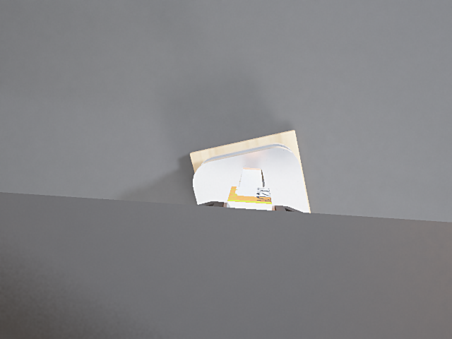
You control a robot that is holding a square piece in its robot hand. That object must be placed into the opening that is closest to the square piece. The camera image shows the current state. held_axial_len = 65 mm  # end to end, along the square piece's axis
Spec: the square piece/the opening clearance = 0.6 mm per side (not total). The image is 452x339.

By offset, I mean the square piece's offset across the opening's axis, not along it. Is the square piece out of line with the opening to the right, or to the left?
left
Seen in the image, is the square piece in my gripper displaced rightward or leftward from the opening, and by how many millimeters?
Leftward, 1.5 mm
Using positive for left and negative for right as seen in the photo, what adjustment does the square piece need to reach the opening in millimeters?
-1.5 mm
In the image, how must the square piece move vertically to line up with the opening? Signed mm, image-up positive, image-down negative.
-5.0 mm
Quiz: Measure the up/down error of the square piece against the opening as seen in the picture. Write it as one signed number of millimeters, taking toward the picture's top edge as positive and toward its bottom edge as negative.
+5.0 mm
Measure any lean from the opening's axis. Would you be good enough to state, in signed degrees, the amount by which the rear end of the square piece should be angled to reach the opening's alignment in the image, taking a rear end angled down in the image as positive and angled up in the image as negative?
+2°
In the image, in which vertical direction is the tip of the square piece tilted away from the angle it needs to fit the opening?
Down
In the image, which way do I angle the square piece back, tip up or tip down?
Tip up
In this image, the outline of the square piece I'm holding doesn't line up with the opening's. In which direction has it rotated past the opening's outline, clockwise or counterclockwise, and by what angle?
Clockwise, 16°.
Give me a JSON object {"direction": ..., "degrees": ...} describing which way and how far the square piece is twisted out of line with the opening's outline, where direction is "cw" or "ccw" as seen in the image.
{"direction": "cw", "degrees": 16}
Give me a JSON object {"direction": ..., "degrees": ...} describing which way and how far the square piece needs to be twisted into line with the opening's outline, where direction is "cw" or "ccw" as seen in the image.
{"direction": "ccw", "degrees": 16}
